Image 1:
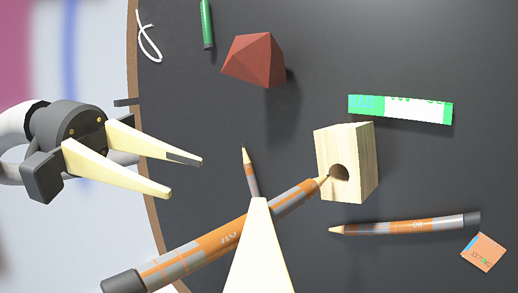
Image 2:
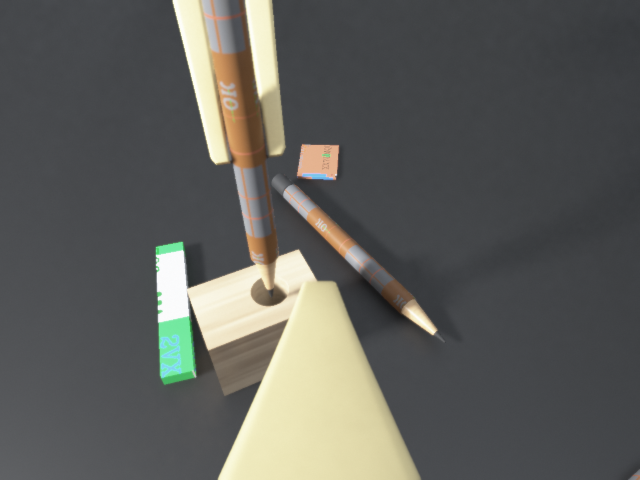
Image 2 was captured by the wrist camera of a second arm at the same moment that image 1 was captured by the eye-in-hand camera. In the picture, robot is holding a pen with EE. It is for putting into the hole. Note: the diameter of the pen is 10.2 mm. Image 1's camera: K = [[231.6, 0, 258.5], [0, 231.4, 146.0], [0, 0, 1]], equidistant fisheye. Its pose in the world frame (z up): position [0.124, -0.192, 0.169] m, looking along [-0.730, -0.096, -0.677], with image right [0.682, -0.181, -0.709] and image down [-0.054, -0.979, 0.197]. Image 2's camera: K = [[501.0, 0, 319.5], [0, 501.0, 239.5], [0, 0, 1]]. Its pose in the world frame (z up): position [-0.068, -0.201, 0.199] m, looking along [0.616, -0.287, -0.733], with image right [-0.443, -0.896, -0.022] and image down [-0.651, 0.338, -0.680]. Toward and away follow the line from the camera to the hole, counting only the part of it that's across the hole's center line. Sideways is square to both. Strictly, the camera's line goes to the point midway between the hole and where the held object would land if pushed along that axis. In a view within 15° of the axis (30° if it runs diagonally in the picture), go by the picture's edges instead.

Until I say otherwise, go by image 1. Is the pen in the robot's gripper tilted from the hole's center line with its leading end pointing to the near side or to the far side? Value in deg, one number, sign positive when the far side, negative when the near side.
+2
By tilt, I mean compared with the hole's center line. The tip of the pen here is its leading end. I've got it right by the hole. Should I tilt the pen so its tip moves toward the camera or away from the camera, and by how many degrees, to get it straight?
Tip toward the camera, 2°
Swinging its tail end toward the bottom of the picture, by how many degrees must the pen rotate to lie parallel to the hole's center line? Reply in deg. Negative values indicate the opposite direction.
-1
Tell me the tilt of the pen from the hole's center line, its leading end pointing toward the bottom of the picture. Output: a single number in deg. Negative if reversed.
-1
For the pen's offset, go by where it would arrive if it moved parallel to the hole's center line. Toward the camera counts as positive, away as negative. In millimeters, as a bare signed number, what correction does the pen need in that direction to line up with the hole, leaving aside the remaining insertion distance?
4.0
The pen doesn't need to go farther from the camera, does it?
No, it doesn't.
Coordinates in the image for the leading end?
[329, 174]
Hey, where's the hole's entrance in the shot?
[338, 174]
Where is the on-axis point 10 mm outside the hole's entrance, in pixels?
[331, 179]
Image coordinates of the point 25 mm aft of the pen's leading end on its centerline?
[310, 187]
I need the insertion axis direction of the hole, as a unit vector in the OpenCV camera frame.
[0.71, -0.20, 0.68]
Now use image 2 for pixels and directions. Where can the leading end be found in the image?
[271, 296]
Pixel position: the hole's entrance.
[269, 290]
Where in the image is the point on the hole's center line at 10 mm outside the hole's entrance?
[267, 274]
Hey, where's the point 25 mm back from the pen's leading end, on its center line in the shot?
[264, 252]
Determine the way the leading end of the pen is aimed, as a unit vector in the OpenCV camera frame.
[0.03, 0.71, 0.71]
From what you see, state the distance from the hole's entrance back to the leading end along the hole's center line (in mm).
3.1
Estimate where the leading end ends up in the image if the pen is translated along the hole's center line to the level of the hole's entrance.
[272, 300]
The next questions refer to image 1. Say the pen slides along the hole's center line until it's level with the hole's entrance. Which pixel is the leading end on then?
[331, 173]
